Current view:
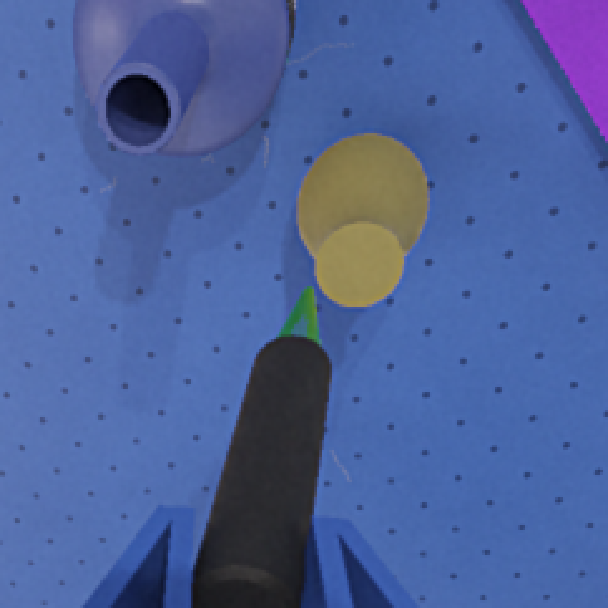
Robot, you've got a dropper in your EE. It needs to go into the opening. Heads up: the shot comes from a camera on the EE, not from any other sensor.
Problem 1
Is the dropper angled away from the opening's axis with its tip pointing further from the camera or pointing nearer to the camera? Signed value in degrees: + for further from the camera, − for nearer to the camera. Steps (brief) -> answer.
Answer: Tip at (308, 291)
50 mm back along its center line: (283, 410)
If it were straight, that would be at (289, 439)
The difference has a component of 24.7 px nearer to the camera
At about 6.07 px/mm, that's 24.7 / 6.07 = 4.1 mm
Its rear end leans asin(4.1 / 50) = 5° that way, so its tip points further from the camera
=> 5

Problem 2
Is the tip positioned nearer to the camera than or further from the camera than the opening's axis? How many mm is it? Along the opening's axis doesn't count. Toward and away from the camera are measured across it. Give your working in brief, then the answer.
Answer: Tip at (308, 291), opening at (137, 111)
Gap along the axis ≈ 0.2 mm
Pushed straight in, it lands at (308, 291)
Its miss has a component of 117.6 px further from the camera
Scale that way ≈ 5.79 px/mm
Offset = 117.6 / 5.79 = 20.3 mm
=> Further, 20.3 mm
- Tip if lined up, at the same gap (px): (137, 111)
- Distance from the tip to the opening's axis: 43.3 mm
